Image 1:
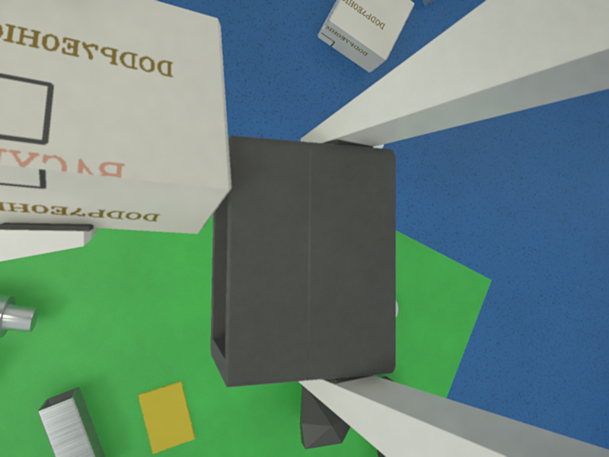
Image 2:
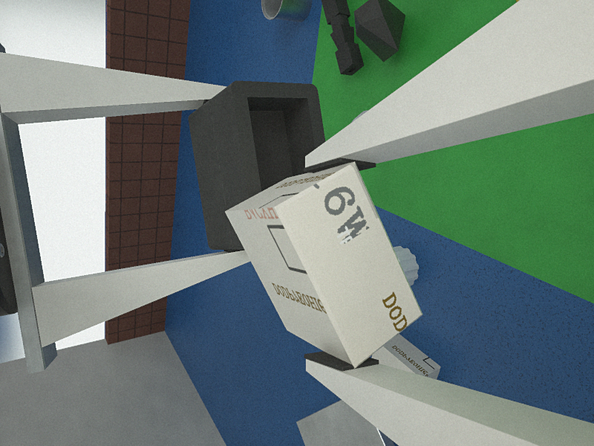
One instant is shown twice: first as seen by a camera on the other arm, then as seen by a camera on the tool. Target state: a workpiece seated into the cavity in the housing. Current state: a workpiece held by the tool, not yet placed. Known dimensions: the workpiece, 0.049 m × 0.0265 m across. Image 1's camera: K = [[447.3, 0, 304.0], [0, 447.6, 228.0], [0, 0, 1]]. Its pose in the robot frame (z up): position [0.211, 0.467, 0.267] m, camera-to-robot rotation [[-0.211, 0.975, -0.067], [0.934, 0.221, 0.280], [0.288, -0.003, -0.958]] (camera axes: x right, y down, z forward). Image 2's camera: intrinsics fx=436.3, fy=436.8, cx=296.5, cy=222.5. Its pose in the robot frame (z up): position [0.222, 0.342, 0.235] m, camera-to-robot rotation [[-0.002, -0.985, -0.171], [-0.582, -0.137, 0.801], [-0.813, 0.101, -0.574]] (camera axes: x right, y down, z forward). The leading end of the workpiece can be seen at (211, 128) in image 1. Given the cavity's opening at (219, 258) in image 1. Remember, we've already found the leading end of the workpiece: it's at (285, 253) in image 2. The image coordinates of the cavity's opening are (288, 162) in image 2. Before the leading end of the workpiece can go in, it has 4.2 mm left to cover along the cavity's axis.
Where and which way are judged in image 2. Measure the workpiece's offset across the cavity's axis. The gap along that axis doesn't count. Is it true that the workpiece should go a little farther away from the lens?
Yes

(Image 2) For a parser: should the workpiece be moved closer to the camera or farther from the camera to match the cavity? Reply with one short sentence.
It should be moved farther from the camera.

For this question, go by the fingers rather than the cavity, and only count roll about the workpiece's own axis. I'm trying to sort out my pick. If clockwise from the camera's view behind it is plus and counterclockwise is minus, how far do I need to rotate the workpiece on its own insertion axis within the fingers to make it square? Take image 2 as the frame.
30°

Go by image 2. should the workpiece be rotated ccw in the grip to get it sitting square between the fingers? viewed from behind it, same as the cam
no

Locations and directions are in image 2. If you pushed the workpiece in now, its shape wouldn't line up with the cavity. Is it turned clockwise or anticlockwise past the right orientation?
It's turned anticlockwise past it.

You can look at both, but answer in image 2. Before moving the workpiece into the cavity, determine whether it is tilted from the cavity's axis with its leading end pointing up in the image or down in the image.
up

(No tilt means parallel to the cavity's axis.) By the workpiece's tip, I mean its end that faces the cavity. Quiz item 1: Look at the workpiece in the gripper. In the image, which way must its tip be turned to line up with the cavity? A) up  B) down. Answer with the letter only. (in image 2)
B

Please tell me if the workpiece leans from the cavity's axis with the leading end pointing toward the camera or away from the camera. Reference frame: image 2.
away
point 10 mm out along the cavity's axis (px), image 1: (183, 258)
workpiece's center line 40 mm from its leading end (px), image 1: (33, 98)
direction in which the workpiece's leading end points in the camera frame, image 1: [0.89, 0.07, 0.46]
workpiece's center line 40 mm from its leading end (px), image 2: (340, 262)
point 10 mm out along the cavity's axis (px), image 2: (303, 157)
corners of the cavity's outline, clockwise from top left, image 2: (247, 96), (307, 98), (325, 221), (267, 231)
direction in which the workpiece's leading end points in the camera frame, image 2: [-0.41, 0.00, 0.91]
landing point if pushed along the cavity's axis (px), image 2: (279, 253)
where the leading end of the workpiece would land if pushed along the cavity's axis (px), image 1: (227, 130)
